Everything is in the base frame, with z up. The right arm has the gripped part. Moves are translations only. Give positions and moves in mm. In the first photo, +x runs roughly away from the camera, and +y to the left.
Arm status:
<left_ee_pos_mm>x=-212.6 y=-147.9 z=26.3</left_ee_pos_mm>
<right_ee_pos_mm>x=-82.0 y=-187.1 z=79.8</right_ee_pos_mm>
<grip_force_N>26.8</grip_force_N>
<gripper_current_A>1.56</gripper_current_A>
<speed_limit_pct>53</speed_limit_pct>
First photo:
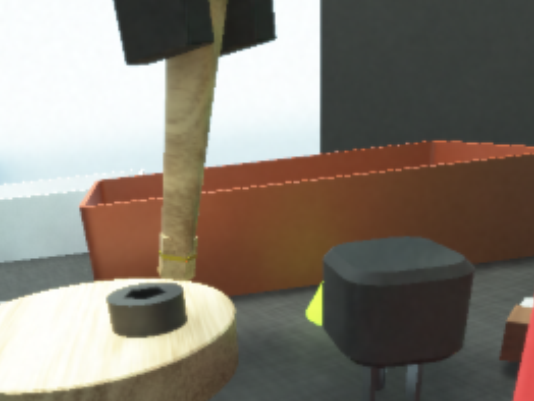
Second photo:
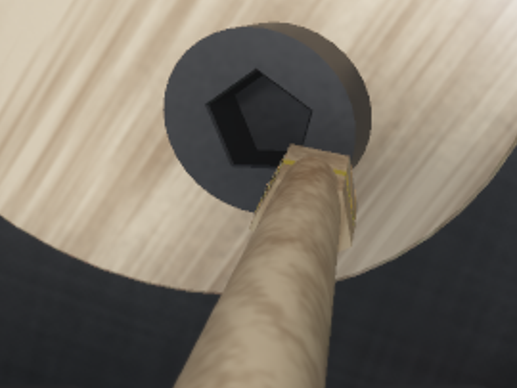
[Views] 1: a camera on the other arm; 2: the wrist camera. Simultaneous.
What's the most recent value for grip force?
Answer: 26.8 N
